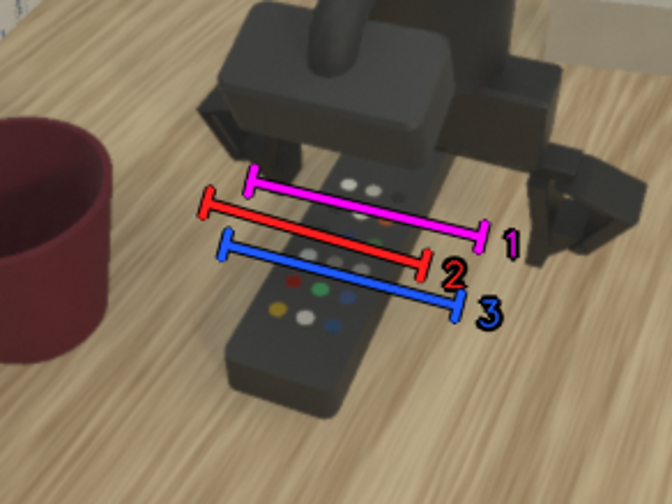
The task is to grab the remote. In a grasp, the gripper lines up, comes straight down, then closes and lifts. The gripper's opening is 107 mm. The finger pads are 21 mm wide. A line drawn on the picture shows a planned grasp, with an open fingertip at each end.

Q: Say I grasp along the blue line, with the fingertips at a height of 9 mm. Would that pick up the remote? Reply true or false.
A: true
